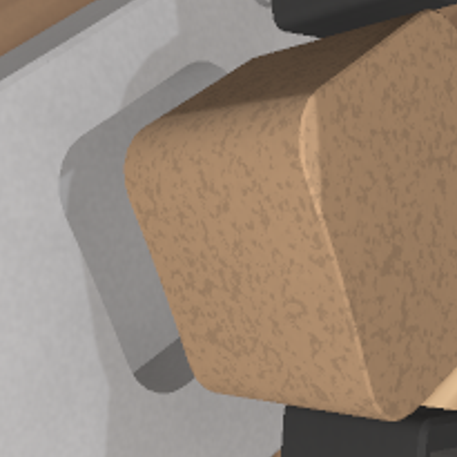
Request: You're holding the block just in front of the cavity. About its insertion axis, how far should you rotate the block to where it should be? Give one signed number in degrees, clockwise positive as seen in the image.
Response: -2.2°

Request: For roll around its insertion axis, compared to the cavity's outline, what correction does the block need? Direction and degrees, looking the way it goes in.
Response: Counterclockwise 2.2°

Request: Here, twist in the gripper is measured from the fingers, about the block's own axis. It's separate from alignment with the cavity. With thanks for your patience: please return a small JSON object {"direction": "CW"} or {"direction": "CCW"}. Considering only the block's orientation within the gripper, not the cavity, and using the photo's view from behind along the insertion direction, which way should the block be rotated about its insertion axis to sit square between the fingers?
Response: {"direction": "CW"}

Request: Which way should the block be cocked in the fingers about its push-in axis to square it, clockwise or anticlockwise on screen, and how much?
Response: clockwise, 26.8°

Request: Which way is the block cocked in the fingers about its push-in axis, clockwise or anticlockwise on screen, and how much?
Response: anticlockwise, 26.8°
